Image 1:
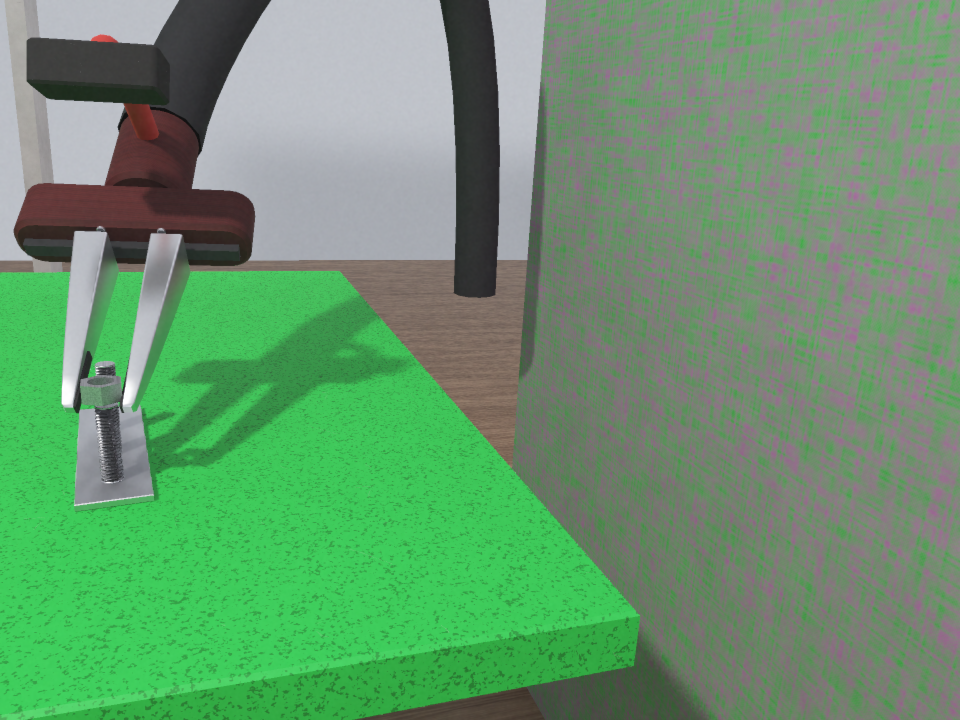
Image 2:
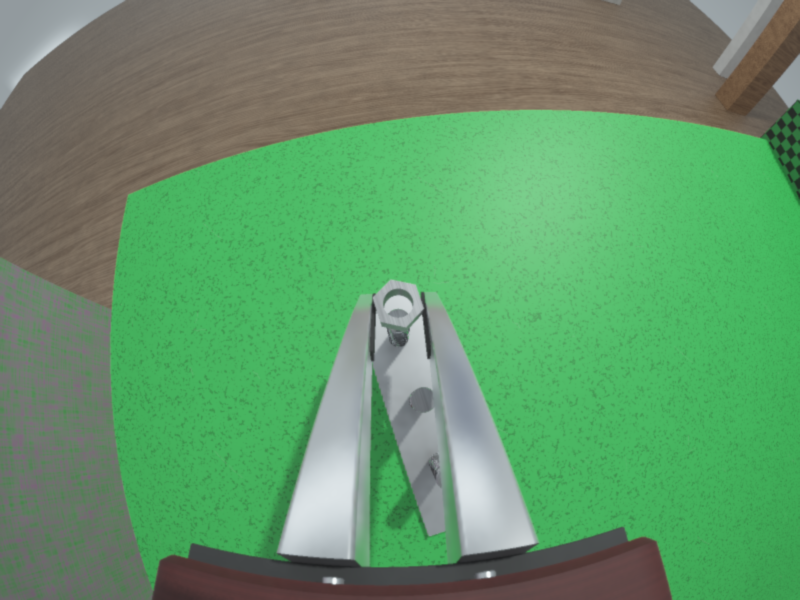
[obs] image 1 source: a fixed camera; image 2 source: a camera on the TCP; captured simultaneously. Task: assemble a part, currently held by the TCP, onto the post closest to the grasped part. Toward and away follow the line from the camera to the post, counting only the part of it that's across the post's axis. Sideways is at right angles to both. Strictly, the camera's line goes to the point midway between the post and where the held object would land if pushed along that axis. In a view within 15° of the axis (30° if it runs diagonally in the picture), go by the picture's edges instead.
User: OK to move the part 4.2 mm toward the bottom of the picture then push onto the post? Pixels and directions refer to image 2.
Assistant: Yes. It's already straight, so go ahead.

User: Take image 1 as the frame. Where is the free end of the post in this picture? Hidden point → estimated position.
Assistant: (106, 404)

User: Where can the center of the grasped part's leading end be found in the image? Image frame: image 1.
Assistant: (102, 399)

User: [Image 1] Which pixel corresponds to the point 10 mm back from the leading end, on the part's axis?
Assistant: (100, 381)

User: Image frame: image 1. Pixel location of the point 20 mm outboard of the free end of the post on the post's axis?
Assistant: (103, 368)

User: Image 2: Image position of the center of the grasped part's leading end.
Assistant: (398, 309)

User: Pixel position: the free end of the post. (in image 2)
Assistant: (398, 320)

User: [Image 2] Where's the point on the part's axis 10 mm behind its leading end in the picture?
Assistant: (398, 303)

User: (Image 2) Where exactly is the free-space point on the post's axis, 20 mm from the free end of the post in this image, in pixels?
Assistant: (397, 309)

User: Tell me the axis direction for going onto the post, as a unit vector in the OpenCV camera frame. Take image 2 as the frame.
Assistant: [0.01, 0.29, 0.96]

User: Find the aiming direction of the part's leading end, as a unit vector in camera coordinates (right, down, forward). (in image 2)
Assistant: [0.01, 0.29, 0.96]

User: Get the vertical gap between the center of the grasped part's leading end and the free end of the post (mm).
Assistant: 4.3 mm

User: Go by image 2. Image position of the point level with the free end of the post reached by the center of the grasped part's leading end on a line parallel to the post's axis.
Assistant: (398, 311)

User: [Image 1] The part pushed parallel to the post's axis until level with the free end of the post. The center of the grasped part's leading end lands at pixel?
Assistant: (103, 407)
